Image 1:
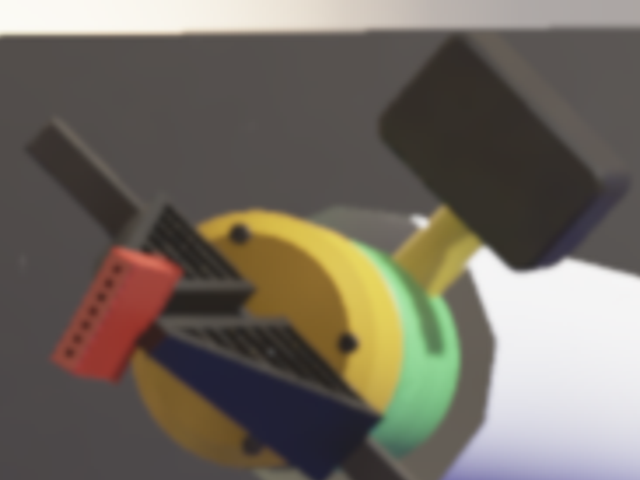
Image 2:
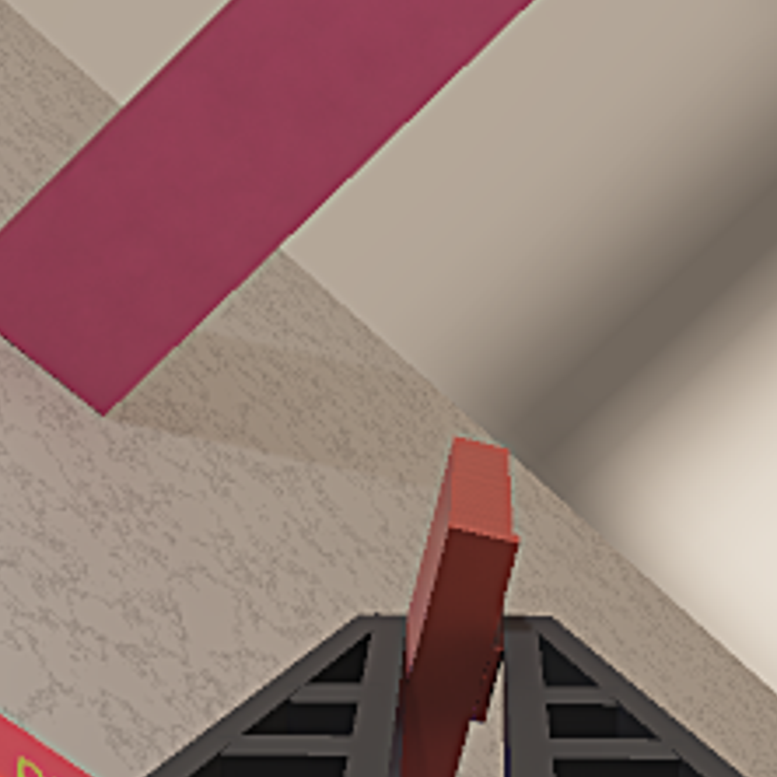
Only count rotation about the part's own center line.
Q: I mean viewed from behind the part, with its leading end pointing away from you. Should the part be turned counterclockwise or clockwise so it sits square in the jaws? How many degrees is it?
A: counterclockwise, 13°

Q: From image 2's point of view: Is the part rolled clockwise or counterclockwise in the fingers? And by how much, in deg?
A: clockwise, 13°

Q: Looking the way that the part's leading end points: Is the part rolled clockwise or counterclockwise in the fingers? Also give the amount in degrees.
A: clockwise, 13°

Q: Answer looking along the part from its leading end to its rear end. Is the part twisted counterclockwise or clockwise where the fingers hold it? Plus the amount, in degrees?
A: counterclockwise, 13°
